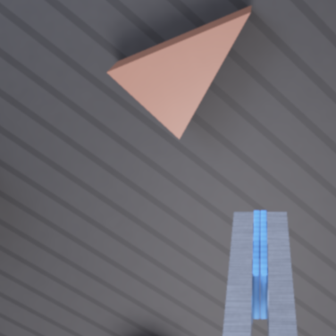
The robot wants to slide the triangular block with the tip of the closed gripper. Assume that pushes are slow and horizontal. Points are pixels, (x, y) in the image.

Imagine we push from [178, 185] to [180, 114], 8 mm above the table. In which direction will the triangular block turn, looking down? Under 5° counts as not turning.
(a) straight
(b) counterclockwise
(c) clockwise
a
